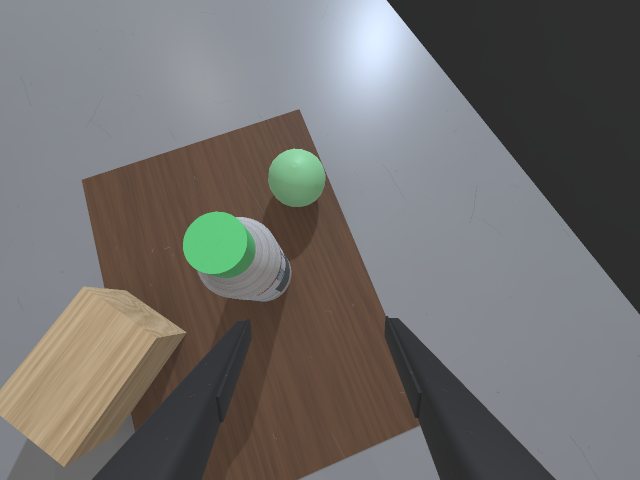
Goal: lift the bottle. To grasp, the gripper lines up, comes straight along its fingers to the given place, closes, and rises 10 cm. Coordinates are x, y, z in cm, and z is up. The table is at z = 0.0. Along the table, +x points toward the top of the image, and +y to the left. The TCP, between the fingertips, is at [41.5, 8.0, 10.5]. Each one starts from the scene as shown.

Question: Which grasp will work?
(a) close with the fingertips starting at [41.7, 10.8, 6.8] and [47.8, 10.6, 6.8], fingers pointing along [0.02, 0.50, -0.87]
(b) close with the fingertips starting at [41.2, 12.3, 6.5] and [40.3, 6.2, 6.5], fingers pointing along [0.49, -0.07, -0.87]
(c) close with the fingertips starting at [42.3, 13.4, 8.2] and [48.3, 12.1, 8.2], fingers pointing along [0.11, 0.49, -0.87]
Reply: (c)

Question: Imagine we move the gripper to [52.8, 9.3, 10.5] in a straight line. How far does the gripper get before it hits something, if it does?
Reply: About 2.2 cm

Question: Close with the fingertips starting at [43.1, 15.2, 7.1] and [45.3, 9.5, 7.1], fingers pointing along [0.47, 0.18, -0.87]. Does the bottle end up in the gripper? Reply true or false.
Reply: true

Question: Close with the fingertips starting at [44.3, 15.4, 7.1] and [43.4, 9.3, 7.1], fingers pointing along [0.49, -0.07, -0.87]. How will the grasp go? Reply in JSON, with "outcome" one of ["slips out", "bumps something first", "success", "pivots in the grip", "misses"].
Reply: {"outcome": "success"}

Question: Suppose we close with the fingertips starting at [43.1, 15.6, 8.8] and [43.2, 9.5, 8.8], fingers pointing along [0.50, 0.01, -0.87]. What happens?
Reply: It slips out as the fingers close.

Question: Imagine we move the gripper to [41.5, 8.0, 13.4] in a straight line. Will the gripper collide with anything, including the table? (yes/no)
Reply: no
